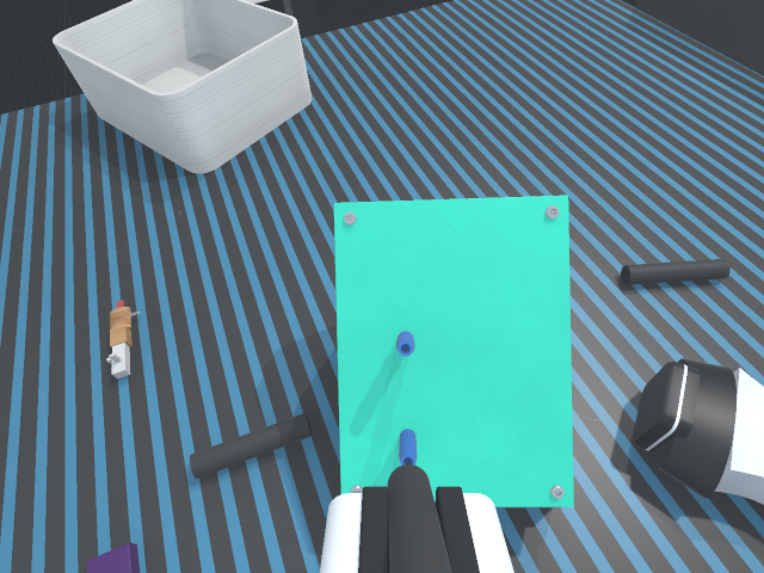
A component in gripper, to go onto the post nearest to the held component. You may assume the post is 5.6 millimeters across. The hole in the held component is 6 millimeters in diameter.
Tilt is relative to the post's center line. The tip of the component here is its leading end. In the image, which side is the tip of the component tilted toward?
Left

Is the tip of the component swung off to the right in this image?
No.

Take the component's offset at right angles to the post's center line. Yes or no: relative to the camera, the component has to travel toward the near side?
No

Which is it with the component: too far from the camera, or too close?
Too close to the camera, 2.5 mm.

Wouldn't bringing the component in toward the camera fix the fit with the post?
No
